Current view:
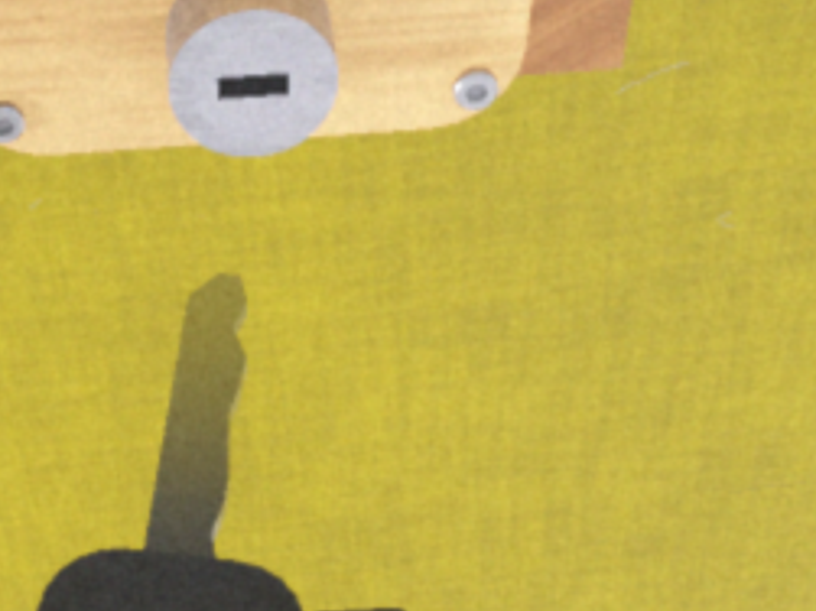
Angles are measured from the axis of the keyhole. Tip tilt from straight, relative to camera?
14° toward the camera.
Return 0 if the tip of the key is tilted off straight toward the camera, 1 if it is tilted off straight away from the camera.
0
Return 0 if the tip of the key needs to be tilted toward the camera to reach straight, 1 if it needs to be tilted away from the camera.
1
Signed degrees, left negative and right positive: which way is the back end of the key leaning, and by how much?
-11°
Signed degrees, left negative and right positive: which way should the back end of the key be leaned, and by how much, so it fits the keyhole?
+11°
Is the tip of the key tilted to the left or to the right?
The tip is tilted to the right.
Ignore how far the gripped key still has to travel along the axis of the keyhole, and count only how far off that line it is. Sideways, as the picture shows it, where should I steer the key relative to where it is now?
Further right
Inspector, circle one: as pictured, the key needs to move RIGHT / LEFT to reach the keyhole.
Right
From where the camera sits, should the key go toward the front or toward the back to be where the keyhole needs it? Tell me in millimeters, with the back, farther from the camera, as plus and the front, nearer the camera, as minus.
-1.4 mm
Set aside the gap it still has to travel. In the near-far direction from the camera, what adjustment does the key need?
Move it nearer the camera.
